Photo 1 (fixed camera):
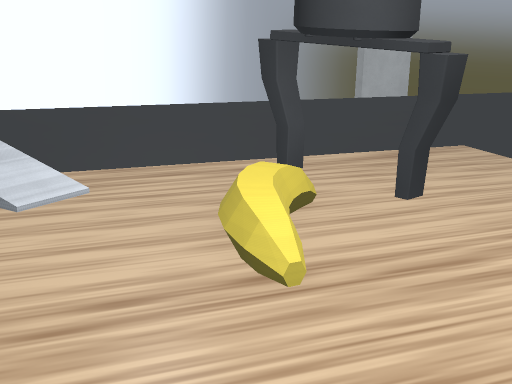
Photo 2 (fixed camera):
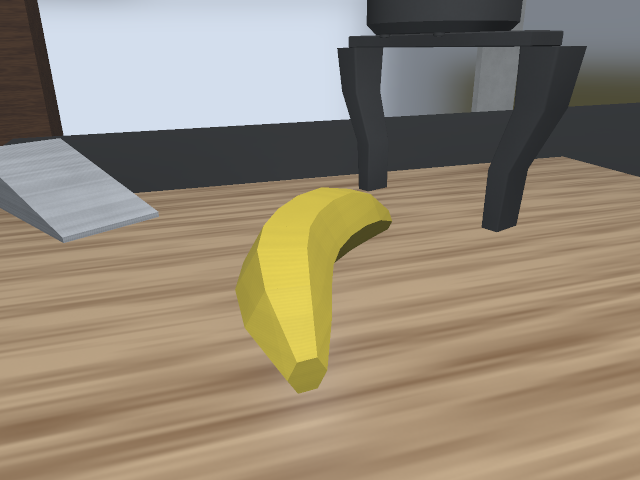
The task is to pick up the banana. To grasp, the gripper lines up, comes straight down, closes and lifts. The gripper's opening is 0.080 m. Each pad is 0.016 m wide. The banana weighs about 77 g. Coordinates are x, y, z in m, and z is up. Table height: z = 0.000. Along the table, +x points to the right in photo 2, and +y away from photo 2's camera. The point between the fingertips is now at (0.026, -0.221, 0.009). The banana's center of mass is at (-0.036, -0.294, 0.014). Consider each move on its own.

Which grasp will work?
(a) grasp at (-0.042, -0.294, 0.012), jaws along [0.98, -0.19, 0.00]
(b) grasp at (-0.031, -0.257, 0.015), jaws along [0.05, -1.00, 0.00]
(a)

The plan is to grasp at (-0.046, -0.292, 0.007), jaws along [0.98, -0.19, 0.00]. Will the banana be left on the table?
No.

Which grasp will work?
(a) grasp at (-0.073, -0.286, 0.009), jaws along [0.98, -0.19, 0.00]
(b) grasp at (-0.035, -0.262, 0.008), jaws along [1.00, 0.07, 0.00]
(b)

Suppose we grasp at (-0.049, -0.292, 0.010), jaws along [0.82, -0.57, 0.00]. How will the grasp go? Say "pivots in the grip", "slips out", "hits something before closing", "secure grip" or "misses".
secure grip

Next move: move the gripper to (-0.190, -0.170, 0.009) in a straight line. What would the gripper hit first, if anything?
The banana

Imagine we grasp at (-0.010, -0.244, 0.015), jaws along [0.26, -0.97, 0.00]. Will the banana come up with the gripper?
No.

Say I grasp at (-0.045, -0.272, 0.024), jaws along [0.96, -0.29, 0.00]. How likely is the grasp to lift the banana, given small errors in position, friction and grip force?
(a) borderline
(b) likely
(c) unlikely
a

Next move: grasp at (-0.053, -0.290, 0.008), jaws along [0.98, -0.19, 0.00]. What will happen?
It's held firmly, and lifts cleanly.

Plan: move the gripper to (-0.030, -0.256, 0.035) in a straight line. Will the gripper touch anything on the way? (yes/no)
no
